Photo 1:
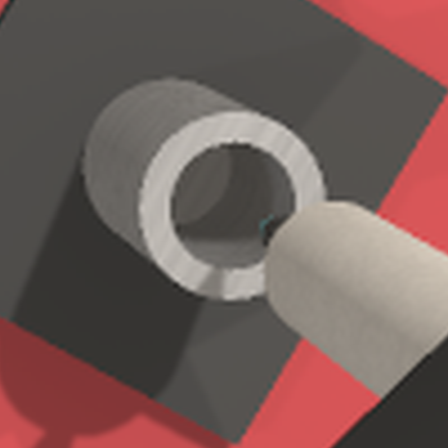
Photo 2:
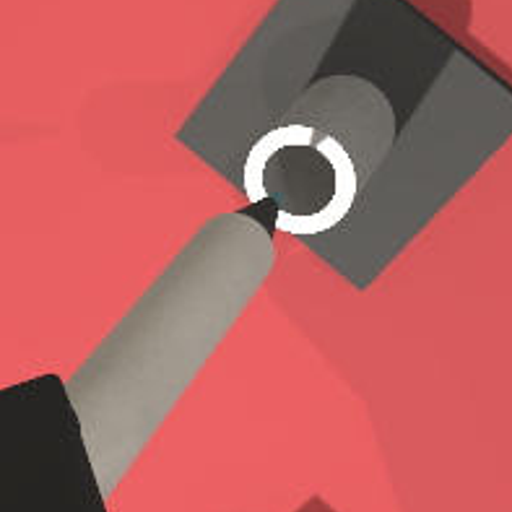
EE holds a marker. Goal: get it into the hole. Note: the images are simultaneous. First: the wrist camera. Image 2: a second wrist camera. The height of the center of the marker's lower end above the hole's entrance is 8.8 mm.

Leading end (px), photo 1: x=265, y=225
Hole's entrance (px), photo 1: x=233, y=206
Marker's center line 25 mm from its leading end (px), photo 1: x=333, y=271
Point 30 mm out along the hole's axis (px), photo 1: x=313, y=257
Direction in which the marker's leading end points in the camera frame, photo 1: [-0.33, -0.19, 0.92]
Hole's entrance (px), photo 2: x=299, y=180
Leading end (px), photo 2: x=278, y=194
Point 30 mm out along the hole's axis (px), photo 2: x=245, y=247
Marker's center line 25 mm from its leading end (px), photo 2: x=233, y=252
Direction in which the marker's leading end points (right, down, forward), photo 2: [0.41, -0.45, 0.79]
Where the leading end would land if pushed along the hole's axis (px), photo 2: x=293, y=176
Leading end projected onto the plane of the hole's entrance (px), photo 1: x=243, y=211
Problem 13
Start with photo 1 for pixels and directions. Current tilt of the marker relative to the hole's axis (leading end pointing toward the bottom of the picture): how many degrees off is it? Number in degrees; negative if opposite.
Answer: 0.0
